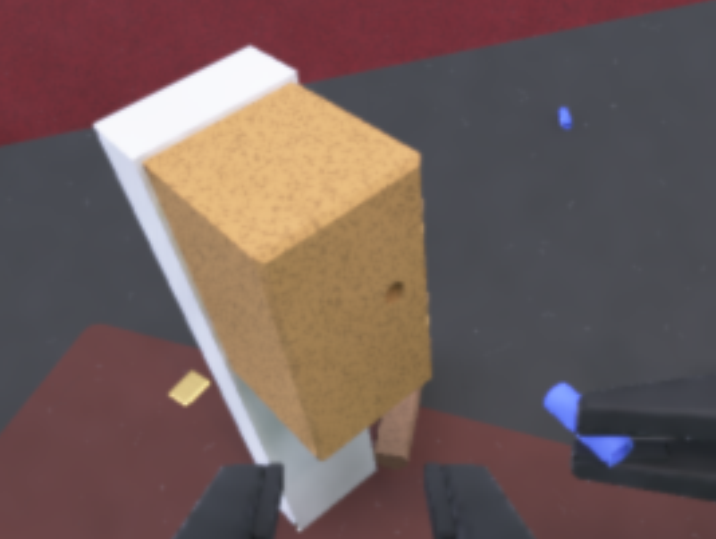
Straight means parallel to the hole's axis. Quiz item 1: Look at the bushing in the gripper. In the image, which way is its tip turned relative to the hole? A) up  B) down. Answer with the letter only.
A

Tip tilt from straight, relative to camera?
8° away from the camera.

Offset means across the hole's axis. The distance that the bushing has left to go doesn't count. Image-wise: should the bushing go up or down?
Down

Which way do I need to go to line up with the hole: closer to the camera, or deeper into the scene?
Deeper into the scene.

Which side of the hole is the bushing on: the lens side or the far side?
the lens side
